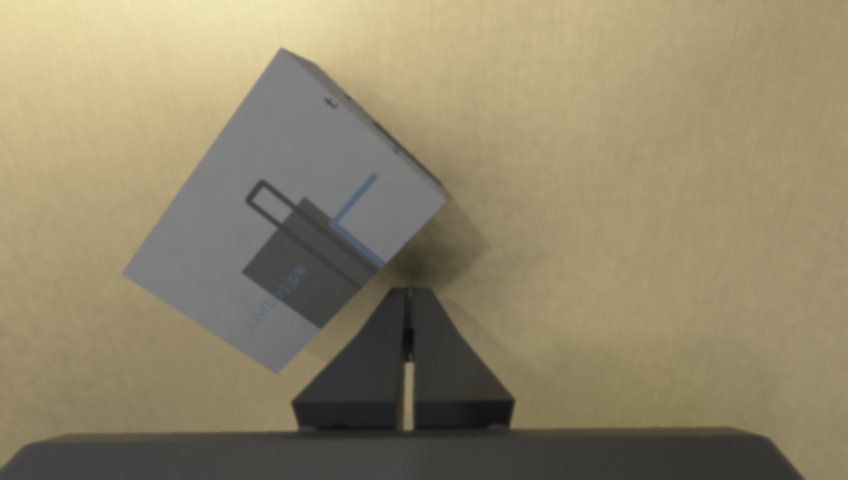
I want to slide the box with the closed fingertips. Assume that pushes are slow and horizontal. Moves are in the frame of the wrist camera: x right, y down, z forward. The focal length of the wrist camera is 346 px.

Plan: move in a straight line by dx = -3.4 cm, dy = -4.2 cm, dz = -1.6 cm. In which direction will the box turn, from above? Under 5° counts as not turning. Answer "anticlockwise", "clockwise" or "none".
anticlockwise

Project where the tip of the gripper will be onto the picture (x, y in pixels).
[299, 179]
